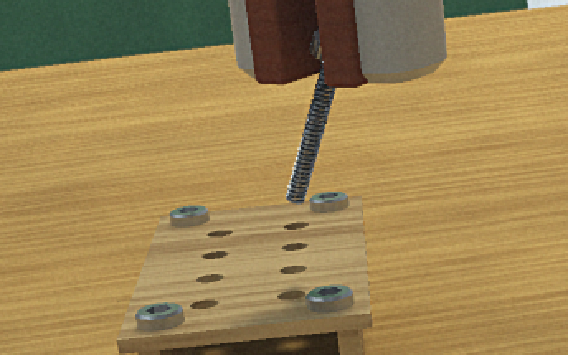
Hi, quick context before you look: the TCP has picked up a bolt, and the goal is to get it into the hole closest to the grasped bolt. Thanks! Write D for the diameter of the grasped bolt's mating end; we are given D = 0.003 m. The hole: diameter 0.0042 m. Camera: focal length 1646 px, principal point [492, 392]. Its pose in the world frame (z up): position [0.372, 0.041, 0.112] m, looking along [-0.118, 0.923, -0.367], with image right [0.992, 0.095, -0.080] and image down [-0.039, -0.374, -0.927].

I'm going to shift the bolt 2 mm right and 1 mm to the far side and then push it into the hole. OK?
Not yet. That move goes the wrong way. Tilt the bolt's upper end 19.5 degrees left and 17.3 degrees to the far side, pivoting on its tip. Shift the bolt 2 mm left and 1 mm to the far side. Then push it straight in.

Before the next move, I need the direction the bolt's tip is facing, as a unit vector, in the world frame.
[-0.39, 0.19, -0.90]

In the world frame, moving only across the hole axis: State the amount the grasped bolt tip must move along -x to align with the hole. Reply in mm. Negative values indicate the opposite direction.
2

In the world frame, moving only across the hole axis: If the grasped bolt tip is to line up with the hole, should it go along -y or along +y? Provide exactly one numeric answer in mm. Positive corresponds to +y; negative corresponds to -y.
1

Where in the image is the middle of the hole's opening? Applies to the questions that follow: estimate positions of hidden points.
[293, 269]

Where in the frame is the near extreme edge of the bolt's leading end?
[294, 204]

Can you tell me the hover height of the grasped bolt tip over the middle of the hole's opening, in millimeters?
11 mm

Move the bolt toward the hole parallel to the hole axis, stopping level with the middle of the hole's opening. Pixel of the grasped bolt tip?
[303, 271]
